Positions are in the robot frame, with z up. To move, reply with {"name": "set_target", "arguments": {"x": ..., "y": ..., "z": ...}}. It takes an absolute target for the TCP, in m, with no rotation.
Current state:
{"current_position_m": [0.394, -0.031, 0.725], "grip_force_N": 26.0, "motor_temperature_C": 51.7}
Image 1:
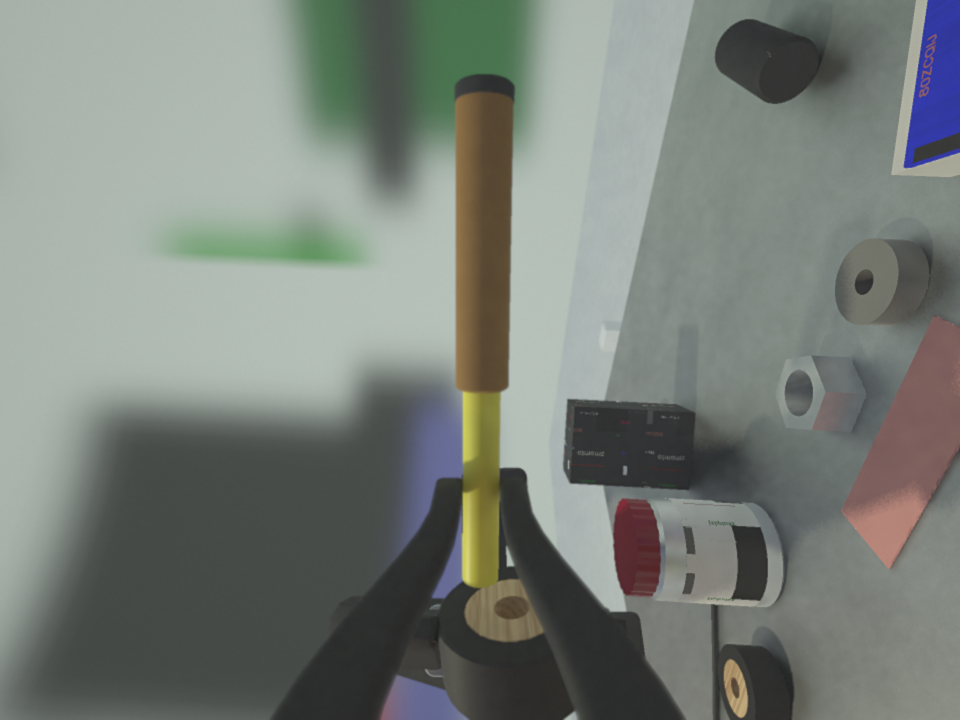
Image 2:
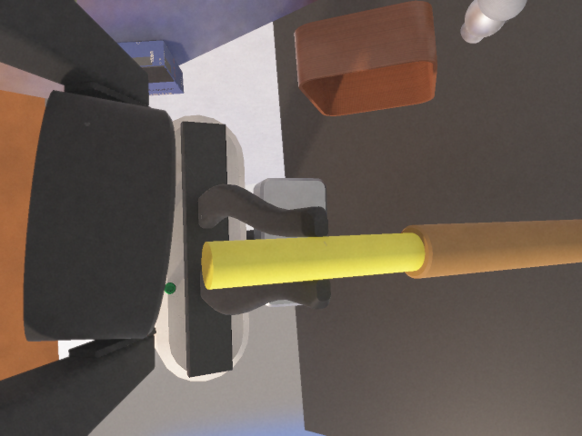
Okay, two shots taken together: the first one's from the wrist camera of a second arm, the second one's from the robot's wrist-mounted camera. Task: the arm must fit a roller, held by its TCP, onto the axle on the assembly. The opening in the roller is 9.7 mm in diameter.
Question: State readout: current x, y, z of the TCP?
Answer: [0.394, -0.031, 0.725]
